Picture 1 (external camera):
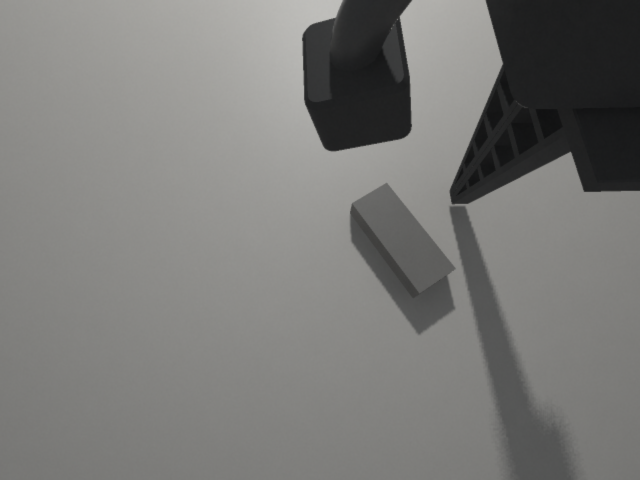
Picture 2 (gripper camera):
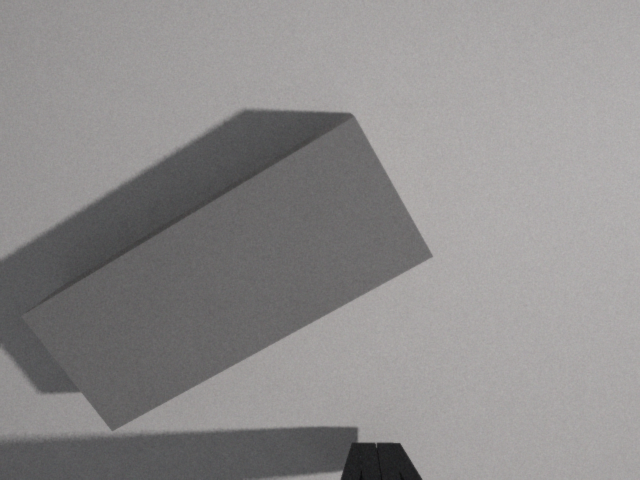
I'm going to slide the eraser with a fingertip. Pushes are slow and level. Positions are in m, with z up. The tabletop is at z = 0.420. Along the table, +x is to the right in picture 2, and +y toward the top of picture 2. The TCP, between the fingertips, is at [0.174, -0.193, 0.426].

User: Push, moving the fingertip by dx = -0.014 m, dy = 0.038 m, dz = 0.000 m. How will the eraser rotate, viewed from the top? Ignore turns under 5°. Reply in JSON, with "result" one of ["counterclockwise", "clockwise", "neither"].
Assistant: {"result": "counterclockwise"}

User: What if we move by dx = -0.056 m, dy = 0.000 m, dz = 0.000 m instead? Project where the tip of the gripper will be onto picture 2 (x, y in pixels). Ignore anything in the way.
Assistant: [67, 463]
